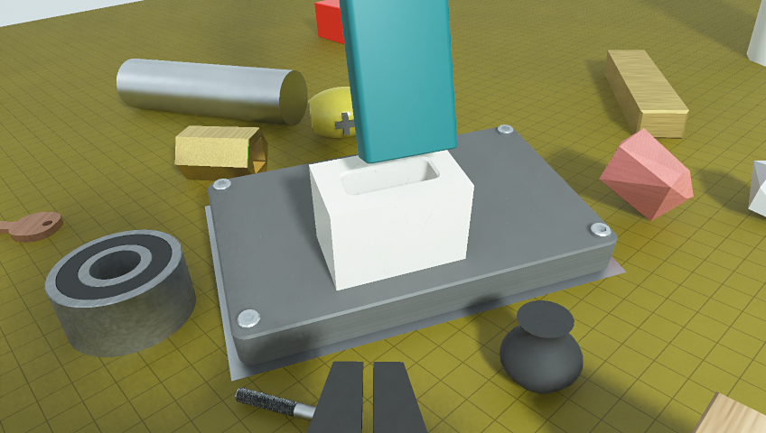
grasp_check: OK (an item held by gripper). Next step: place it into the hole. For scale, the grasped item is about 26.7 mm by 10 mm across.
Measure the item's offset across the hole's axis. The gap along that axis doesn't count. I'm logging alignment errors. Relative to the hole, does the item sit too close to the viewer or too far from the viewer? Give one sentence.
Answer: It sits too close to the viewer.

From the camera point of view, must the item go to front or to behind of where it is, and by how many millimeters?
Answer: To behind, 3 mm

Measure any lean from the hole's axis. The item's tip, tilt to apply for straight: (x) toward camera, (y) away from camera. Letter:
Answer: y

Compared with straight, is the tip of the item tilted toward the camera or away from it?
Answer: The tip is tilted 20° toward the camera.

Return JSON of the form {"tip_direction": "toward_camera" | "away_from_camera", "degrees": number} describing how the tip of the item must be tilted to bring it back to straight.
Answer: {"tip_direction": "away_from_camera", "degrees": 20}

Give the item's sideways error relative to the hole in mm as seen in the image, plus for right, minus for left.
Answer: +5 mm

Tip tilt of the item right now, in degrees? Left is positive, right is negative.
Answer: -6°

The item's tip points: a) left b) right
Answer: b
